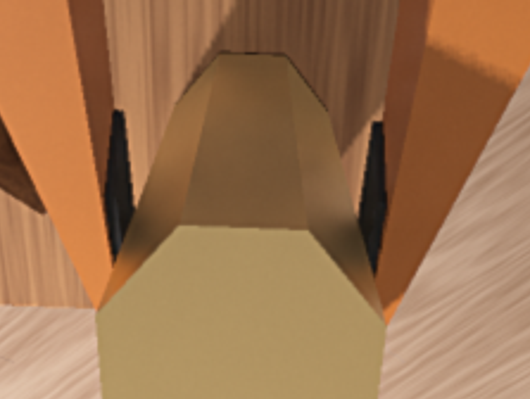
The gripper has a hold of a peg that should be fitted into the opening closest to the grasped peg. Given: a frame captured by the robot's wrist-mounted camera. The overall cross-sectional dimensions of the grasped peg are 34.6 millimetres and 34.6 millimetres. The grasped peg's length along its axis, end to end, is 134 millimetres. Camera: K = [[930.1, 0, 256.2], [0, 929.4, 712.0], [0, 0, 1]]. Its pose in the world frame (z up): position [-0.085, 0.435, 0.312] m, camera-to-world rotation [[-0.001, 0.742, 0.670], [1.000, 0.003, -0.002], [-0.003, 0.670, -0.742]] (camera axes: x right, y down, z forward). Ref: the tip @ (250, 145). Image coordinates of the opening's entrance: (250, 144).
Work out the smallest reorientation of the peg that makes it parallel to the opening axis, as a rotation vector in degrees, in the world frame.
[0, 0, 0]
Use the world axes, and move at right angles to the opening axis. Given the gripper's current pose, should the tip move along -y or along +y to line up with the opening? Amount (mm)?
0 mm
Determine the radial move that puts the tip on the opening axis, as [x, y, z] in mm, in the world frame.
[0.0, 0.1, 0.0]
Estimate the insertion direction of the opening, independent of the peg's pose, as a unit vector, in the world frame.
[0.00, 0.00, -1.00]
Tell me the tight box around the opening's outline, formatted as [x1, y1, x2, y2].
[175, 51, 327, 226]
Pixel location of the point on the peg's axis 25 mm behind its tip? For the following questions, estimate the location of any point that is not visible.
(249, 171)
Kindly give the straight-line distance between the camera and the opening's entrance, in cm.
25.3 cm
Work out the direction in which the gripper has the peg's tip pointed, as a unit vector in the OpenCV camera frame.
[0.00, -0.67, 0.74]
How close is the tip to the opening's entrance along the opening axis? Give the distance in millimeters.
Unclear from nearly end-on: roughly 0 to 15 mm. A look from the side would settle it.
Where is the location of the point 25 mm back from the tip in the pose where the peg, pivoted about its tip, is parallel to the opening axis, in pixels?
(249, 171)
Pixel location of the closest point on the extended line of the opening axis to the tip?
(250, 145)
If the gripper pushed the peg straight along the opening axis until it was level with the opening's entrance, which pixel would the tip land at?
(250, 144)
